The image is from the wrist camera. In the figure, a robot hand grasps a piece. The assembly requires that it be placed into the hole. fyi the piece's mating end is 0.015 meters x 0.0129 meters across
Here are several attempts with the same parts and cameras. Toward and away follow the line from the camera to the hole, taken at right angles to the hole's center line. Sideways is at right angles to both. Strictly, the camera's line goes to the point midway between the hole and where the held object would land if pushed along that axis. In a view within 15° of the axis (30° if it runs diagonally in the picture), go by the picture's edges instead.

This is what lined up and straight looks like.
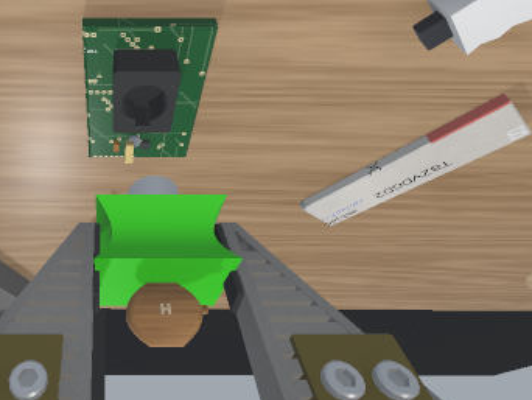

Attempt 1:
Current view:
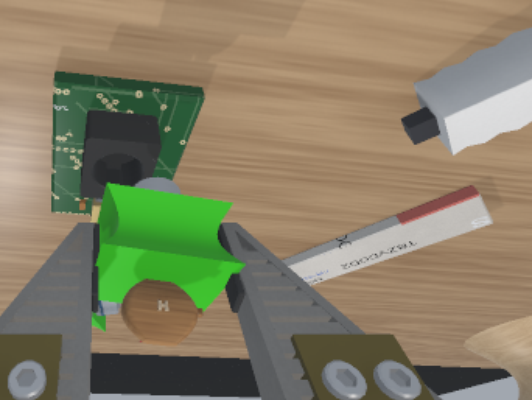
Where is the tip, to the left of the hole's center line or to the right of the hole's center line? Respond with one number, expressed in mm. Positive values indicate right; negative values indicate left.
10

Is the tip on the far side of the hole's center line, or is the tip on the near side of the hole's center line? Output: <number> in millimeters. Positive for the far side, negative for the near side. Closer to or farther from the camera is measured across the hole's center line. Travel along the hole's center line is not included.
0

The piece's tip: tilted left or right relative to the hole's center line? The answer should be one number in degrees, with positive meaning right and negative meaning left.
4

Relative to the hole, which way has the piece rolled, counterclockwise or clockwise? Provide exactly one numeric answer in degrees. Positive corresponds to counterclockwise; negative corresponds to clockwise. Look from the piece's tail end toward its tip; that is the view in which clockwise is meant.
-2

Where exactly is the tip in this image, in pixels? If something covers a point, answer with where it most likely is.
(155,193)

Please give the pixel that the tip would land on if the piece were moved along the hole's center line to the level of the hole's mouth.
(152,169)

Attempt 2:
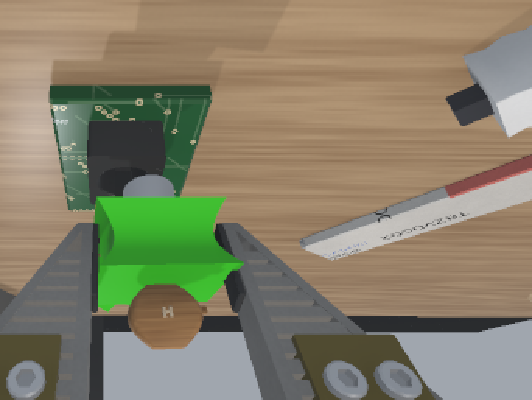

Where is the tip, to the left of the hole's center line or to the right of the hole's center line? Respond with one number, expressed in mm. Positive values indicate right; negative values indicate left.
6

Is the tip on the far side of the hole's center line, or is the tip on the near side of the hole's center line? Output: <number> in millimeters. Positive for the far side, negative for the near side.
-3

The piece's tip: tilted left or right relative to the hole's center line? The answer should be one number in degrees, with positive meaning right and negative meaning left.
-3

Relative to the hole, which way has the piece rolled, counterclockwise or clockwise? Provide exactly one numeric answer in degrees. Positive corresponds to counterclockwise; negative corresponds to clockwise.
-5

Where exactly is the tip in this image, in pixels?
(147,189)

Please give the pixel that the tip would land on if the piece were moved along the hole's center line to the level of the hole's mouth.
(146,176)

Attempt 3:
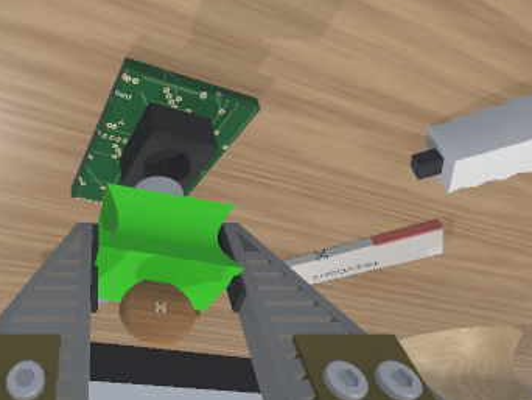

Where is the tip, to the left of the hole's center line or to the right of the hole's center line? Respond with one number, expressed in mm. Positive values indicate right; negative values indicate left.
-3

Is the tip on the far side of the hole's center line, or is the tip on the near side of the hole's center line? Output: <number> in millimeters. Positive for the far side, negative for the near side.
-3

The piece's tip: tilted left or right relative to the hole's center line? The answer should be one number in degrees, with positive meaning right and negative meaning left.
5

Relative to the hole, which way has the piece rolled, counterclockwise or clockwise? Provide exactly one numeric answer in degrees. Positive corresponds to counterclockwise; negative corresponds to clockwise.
10

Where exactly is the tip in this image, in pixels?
(158,192)

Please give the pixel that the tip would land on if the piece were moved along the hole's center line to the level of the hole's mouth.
(155,164)

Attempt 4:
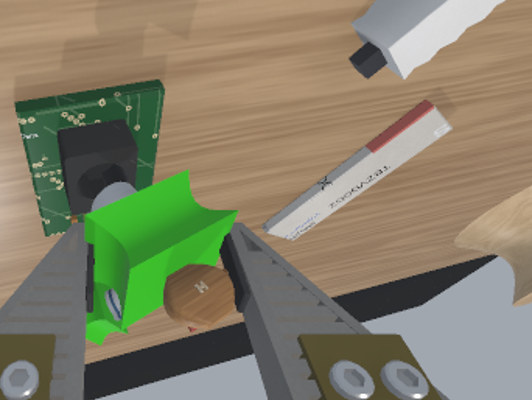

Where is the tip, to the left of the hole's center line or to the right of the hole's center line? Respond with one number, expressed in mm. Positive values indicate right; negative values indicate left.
1

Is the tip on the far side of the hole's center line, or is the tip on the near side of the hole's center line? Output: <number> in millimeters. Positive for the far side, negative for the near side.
-3

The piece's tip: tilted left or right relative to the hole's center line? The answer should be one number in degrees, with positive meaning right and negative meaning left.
-19

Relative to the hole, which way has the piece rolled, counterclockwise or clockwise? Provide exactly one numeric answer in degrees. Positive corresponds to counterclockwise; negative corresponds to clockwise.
-5

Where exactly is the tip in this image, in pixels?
(111,201)

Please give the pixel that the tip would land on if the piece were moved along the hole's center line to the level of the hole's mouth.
(102,176)

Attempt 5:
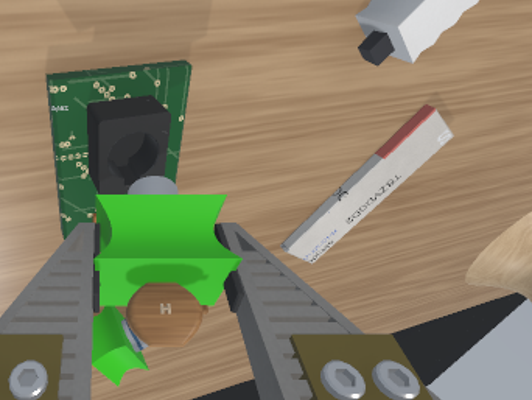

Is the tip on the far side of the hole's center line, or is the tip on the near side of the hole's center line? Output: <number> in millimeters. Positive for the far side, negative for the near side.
5

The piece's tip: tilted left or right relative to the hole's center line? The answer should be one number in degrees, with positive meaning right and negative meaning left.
22

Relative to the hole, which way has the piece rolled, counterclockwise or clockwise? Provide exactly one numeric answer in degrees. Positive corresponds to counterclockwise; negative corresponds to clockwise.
2

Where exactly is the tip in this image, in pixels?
(152,191)

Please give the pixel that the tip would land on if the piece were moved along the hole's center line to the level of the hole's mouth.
(139,171)

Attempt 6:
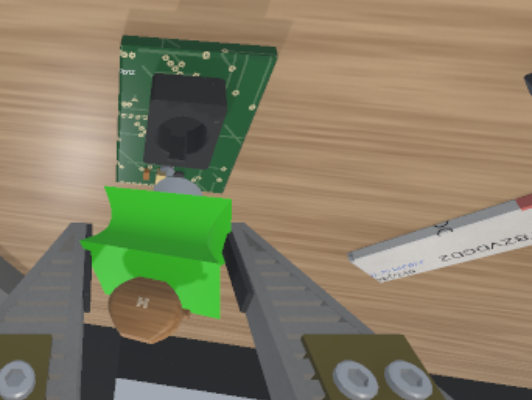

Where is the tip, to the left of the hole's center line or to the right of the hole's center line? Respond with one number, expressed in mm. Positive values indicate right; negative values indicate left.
0

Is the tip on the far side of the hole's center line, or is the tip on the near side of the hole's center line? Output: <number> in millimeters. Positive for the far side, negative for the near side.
4

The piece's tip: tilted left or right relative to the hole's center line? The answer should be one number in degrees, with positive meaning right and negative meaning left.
11

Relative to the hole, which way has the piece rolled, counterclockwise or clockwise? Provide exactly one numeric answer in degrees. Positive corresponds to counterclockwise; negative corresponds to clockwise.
14

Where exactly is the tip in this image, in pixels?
(178,193)

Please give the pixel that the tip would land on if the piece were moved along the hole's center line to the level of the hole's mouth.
(180,147)

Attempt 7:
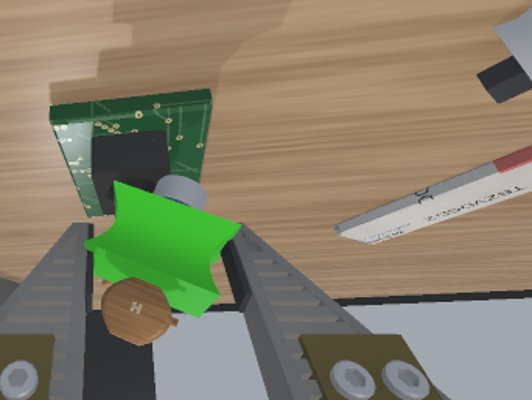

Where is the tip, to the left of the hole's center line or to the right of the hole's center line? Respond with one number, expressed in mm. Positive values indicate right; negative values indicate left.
13

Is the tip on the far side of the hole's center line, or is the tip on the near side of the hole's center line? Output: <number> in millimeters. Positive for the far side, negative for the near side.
-4

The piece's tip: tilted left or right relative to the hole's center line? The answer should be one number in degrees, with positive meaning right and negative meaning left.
24

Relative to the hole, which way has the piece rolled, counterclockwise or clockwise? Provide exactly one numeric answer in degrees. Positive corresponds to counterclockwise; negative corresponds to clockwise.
-5

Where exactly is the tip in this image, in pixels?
(182,189)

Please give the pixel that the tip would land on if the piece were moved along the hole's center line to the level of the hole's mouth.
(181,180)
